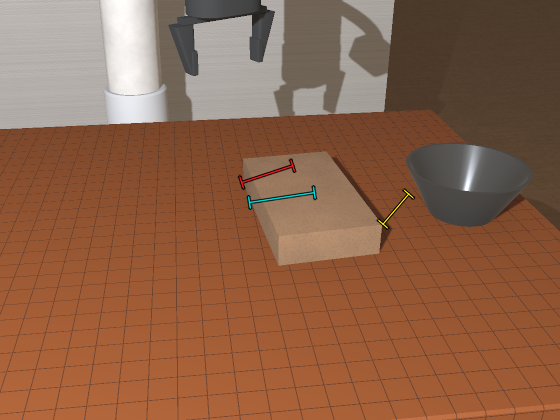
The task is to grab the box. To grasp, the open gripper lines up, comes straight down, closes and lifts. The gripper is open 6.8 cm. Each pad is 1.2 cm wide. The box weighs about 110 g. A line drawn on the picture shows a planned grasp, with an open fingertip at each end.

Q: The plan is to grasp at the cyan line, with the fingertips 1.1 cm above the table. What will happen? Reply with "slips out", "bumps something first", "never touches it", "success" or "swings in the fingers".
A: bumps something first
